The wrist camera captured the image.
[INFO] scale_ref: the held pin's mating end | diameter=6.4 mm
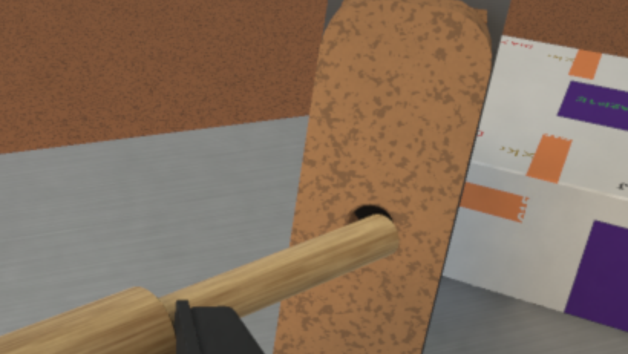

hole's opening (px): [370, 225]
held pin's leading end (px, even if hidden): [383, 234]
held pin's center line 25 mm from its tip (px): [263, 282]
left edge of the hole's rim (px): [348, 221]
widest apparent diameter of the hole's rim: 45 px
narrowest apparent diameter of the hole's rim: 38 px
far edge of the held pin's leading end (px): [380, 249]
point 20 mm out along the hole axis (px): [357, 278]
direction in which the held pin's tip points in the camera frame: [0.83, -0.24, 0.51]
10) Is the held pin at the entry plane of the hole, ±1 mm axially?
no
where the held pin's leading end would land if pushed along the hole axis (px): [403, 142]
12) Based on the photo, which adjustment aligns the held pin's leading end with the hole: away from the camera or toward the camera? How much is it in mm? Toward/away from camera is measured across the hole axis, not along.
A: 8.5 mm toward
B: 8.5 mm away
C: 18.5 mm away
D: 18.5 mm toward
C
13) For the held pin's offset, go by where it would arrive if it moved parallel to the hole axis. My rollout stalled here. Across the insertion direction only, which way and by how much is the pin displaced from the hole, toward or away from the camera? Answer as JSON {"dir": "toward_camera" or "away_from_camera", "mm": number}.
{"dir": "toward_camera", "mm": 18.5}
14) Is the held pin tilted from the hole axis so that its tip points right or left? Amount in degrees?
right, 34°
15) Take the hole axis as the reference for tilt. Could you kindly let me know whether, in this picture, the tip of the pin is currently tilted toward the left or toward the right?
The tip is tilted toward the right.
